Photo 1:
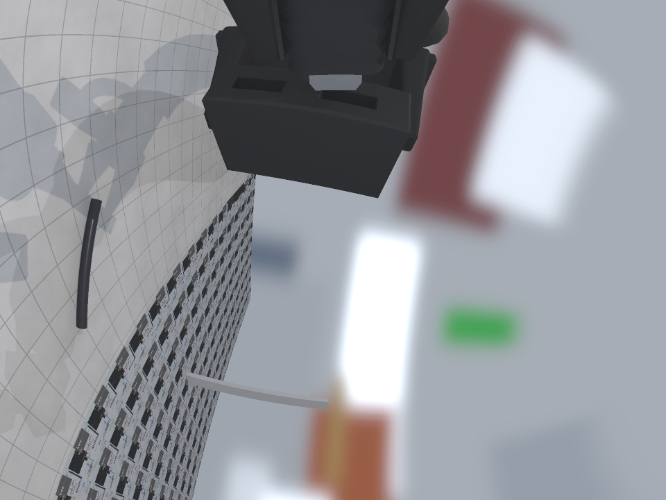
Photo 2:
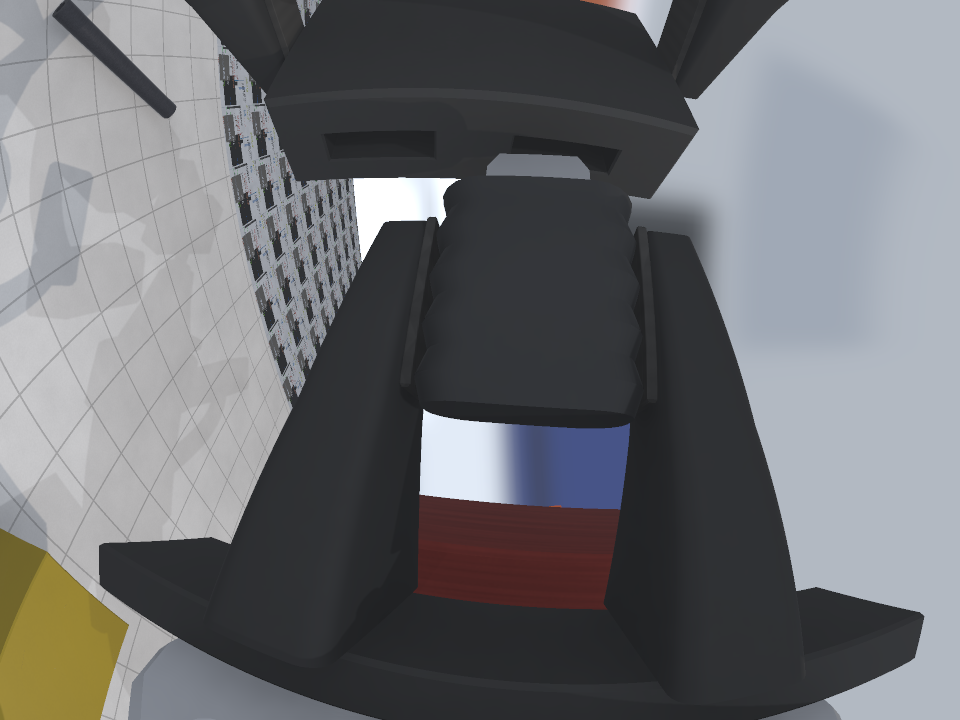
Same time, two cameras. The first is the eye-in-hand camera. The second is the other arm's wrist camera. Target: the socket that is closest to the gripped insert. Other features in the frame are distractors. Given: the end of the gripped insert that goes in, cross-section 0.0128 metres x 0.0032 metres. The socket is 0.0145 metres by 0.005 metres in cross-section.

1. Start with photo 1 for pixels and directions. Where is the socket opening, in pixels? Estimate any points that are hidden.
(348, 96)

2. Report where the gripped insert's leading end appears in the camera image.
(335, 87)

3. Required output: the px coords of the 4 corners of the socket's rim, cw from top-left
(323, 86), (376, 97), (375, 108), (319, 97)

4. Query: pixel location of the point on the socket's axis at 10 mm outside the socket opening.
(354, 67)

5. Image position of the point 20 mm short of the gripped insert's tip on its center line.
(335, 18)

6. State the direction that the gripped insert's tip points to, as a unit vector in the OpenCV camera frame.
[0.00, 0.33, 0.94]

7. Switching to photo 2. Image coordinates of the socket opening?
(564, 155)

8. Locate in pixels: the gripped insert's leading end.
(538, 161)

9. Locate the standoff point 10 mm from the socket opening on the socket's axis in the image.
(573, 212)

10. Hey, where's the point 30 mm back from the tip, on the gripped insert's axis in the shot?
(528, 387)

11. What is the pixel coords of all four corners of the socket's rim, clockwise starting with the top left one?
(514, 136), (619, 151), (607, 174), (508, 162)

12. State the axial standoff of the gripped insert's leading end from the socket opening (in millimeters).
2.1 mm

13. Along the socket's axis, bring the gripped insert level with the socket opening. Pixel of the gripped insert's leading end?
(537, 150)

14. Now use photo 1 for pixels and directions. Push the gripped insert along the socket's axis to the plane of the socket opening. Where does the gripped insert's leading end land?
(334, 93)

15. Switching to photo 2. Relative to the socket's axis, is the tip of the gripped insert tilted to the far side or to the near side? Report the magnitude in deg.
far side, 1.8°

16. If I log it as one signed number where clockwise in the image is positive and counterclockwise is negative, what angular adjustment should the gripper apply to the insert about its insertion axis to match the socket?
11.2°

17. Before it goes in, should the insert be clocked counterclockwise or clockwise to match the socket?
clockwise
